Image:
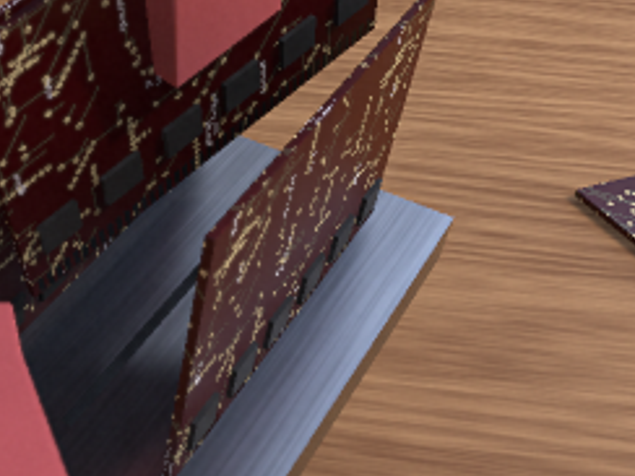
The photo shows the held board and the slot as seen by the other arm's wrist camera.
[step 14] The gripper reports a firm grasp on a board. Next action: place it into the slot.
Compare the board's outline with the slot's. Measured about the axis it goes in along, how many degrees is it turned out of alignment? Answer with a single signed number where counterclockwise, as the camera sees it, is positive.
-16.6 degrees
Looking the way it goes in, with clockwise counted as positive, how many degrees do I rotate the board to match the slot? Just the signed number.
-16.6
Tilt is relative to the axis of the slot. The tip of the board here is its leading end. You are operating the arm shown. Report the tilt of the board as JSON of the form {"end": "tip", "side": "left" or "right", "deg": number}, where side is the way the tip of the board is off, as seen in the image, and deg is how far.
{"end": "tip", "side": "right", "deg": 8.8}
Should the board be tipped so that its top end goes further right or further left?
right
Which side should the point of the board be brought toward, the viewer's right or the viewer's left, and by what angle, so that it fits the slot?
The viewer's left, 8.8°
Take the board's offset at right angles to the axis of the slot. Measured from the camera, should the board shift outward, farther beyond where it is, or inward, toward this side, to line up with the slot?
Inward
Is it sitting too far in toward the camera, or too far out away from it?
Too far out away from it
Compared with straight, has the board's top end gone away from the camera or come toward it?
Toward
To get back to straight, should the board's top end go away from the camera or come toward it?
Away
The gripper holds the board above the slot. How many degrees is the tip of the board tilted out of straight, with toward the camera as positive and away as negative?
-14.5°
